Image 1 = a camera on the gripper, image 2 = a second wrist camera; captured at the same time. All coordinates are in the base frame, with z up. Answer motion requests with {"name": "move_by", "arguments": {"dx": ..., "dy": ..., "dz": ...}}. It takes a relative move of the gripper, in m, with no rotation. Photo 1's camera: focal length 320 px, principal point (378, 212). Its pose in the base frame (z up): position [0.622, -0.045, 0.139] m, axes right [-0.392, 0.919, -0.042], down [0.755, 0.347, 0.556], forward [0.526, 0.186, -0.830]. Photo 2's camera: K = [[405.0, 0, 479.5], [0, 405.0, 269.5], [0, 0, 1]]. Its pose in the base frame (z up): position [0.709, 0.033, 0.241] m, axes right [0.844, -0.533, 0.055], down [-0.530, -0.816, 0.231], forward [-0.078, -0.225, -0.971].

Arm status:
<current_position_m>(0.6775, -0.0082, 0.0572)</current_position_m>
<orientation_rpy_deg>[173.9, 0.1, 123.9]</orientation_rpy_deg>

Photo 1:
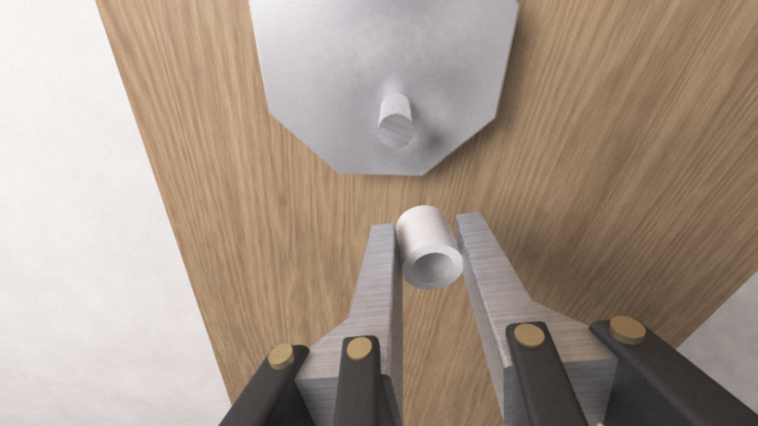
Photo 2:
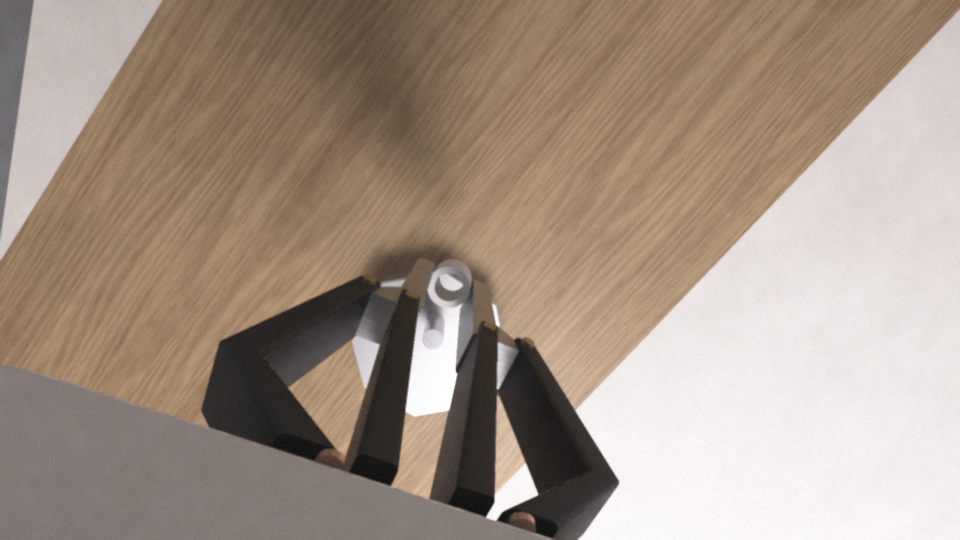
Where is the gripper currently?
(0.6775, -0.0082, 0.0572)

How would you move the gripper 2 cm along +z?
{"name": "move_by", "arguments": {"dx": 0.0000, "dy": 0.0000, "dz": 0.0200}}

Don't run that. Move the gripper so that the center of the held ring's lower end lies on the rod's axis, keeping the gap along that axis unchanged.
{"name": "move_by", "arguments": {"dx": -0.0272, "dy": -0.0229, "dz": 0.0000}}
